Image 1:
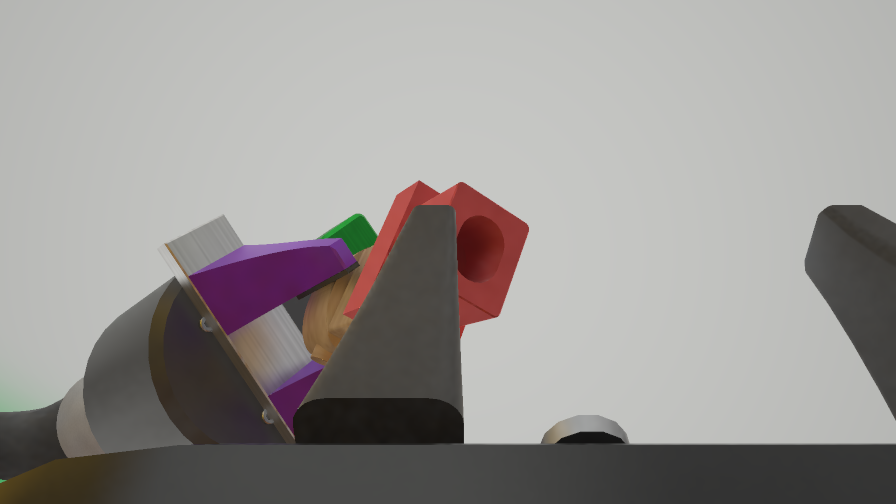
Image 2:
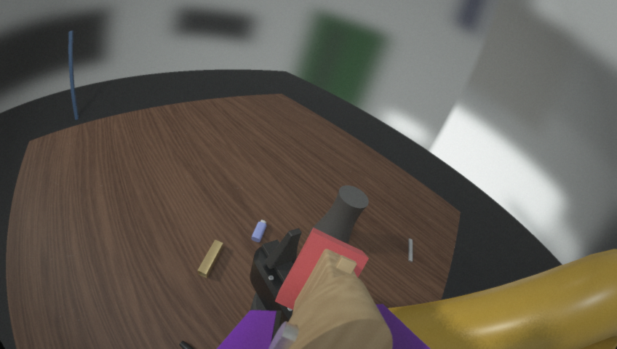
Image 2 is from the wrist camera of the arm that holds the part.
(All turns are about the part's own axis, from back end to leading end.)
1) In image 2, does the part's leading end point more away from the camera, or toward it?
away
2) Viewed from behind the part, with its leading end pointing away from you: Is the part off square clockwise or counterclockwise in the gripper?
clockwise
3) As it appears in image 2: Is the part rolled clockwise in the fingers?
yes
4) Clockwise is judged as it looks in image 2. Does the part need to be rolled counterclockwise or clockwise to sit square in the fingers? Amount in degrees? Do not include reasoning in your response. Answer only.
30° counterclockwise
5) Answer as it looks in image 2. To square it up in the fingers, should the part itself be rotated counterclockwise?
yes
